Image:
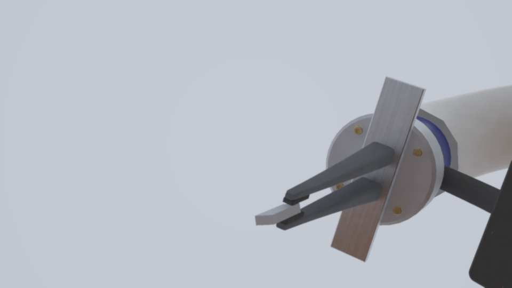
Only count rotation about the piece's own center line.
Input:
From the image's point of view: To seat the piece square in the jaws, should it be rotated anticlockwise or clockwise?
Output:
clockwise

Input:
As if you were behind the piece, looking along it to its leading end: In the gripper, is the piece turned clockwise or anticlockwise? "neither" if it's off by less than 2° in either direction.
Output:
clockwise

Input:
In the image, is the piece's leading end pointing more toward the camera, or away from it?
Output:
toward
